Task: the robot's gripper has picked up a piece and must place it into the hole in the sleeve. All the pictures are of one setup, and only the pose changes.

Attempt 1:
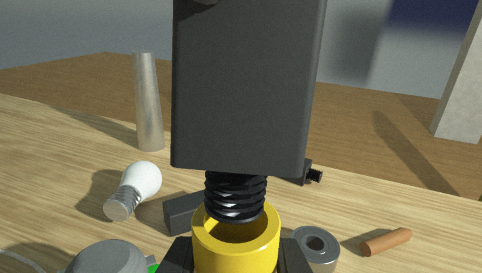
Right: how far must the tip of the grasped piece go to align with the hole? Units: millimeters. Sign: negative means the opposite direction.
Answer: 0.6

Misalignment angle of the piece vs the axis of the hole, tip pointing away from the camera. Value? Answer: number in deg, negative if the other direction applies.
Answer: -7

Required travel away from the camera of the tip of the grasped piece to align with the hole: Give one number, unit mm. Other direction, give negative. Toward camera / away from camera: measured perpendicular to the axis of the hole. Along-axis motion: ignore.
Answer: 0.1

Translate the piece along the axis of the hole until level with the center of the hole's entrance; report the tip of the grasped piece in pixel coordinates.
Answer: (233, 219)

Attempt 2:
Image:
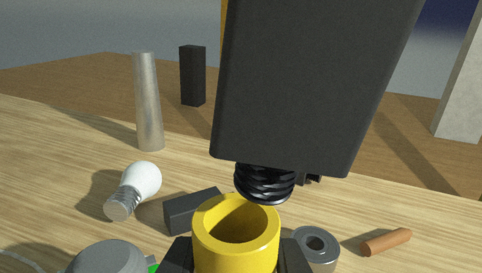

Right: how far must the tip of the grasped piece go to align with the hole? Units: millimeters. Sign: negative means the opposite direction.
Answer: -6.7

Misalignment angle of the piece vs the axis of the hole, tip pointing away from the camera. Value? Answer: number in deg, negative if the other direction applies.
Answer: 8

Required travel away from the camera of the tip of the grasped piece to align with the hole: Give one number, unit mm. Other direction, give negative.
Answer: -2.0

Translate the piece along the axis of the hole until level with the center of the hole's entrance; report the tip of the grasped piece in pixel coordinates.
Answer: (260, 214)

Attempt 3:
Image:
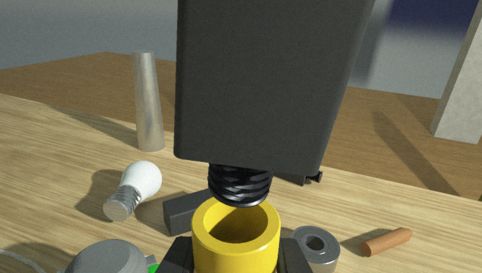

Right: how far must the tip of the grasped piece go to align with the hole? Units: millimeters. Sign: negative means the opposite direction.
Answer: -0.6

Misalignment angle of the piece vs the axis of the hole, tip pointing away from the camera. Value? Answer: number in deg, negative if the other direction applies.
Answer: 7

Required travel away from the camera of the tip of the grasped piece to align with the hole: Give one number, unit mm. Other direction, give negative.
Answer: 0.2

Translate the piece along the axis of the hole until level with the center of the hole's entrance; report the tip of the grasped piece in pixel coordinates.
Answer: (238, 219)

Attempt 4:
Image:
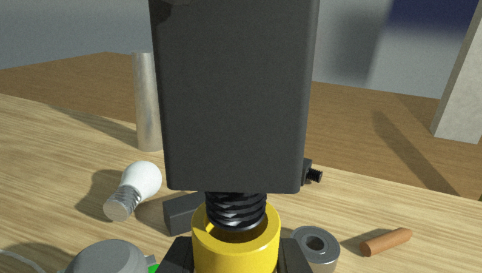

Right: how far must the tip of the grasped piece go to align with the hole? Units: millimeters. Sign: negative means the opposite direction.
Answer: 0.0

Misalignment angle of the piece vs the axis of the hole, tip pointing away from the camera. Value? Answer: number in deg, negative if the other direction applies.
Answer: 0

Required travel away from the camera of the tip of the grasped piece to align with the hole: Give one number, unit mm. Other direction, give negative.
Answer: 0.0

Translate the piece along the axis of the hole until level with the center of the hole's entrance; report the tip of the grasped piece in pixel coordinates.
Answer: (235, 218)

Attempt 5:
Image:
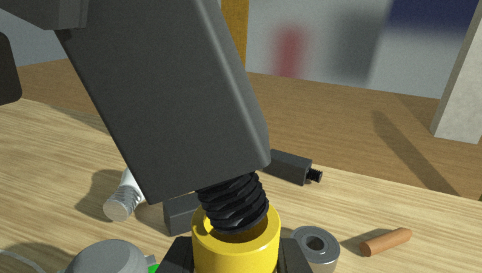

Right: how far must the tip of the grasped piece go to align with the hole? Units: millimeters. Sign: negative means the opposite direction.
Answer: -1.4

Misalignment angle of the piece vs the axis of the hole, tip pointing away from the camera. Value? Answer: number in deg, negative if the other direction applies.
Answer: -8

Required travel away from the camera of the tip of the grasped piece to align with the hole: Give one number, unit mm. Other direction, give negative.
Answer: 2.3

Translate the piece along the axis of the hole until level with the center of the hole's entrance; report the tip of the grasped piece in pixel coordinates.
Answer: (241, 225)

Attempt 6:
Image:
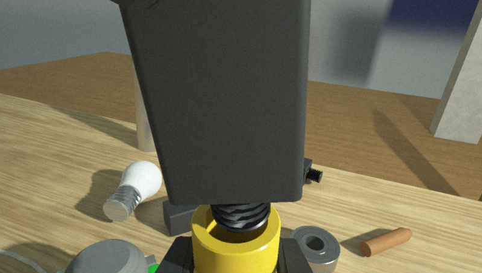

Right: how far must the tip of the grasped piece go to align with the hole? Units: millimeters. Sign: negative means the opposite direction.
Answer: -1.5

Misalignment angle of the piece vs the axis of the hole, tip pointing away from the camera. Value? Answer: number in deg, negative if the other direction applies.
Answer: 7

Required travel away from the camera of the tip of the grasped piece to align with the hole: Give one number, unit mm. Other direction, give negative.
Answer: -0.8

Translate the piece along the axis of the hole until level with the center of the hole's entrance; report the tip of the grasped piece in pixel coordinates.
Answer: (241, 216)

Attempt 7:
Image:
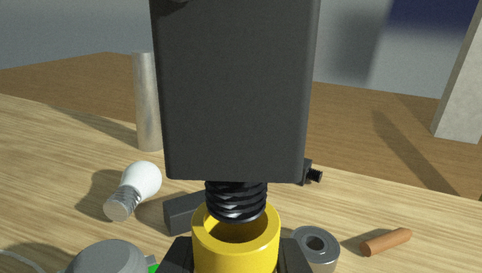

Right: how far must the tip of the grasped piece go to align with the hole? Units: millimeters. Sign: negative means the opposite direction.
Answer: 0.0

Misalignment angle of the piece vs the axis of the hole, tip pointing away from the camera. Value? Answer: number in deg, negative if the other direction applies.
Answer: 0

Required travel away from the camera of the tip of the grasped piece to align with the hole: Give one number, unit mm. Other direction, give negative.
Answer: -0.1

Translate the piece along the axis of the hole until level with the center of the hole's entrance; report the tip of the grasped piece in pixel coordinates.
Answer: (236, 218)

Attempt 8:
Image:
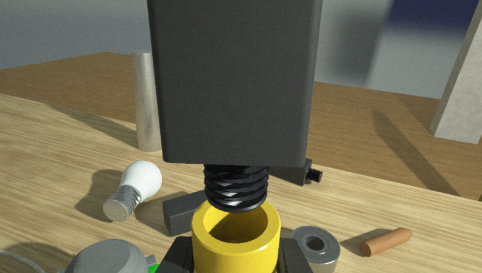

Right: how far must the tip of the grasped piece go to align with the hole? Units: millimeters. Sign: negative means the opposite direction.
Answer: -0.1

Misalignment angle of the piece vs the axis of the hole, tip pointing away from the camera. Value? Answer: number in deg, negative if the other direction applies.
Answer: 0

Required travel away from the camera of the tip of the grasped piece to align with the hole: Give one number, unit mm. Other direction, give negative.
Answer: 0.7

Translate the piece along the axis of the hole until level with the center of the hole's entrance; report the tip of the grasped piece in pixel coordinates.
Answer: (236, 220)
